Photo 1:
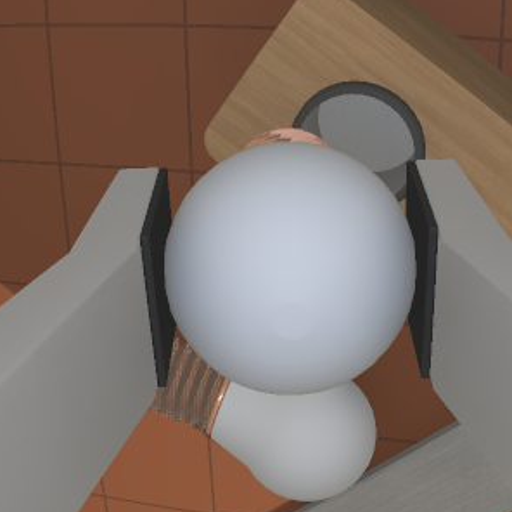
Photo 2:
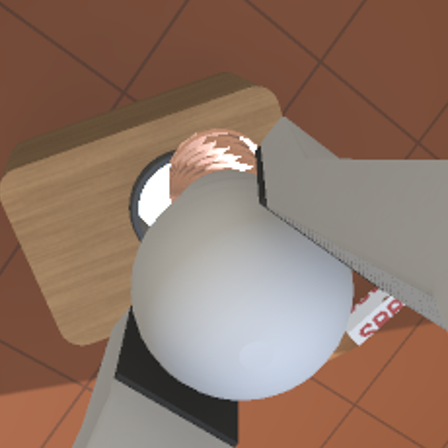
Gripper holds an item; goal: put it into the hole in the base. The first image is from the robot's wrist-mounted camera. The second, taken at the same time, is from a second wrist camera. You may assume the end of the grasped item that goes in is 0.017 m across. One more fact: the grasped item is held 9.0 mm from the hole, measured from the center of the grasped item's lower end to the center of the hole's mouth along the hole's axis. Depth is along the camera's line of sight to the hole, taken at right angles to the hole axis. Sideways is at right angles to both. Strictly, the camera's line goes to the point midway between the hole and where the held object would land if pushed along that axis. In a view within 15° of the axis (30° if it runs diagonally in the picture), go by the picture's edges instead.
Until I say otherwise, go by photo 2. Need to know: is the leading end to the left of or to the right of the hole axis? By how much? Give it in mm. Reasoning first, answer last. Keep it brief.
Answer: Leading end at (218, 173), hole at (191, 210)
Gap along the axis ≈ 9.0 mm
Pushed straight in, it lands at (209, 163)
Its miss has a component of 20.3 px to the right
Scale that way ≈ 5.6 px/mm
Offset = 20.3 / 5.6 = 3.6 mm
Final answer: 3.6 mm right
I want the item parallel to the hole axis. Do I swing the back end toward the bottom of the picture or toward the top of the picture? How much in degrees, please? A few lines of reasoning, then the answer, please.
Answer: Leading end at (218, 173)
30 mm back along its center line: (238, 267)
If it were straight, that would be at (258, 219)
The difference has a component of 49.4 px toward the bottom of the picture
At about 7.2 px/mm, that's 49.4 / 7.2 = 6.9 mm
Its back end leans asin(6.9 / 30) = 13° that way, so its leading end points toward the top of the picture
Final answer: 13° up
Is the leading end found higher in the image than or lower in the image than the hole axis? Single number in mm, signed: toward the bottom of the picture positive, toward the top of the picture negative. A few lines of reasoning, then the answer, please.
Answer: Leading end at (218, 173), hole at (191, 210)
Gap along the axis ≈ 9.0 mm
Pushed straight in, it lands at (209, 163)
Its miss has a component of 45.7 px toward the top of the picture
Scale that way ≈ 5.55 px/mm
Offset = 45.7 / 5.55 = 8.2 mm
Final answer: -8.2
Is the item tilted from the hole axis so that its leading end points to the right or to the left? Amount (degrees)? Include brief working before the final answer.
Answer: Leading end at (218, 173)
30 mm back along its center line: (238, 267)
If it were straight, that would be at (258, 219)
The difference has a component of 19.2 px to the left
At about 7.35 px/mm, that's 19.2 / 7.35 = 2.6 mm
Its back end leans asin(2.6 / 30) = 5° that way, so its leading end points to the right
Final answer: 5° right
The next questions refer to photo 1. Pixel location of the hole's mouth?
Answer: (355, 151)
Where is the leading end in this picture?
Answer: (287, 180)
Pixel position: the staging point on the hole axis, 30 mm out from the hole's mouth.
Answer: (317, 226)
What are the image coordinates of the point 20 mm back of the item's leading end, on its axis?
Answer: (288, 224)
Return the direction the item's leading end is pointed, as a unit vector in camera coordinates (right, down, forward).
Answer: [-0.04, -0.36, 0.93]
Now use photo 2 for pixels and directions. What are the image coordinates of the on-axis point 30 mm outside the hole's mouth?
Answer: (220, 260)
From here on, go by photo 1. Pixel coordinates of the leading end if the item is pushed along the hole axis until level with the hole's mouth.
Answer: (300, 161)
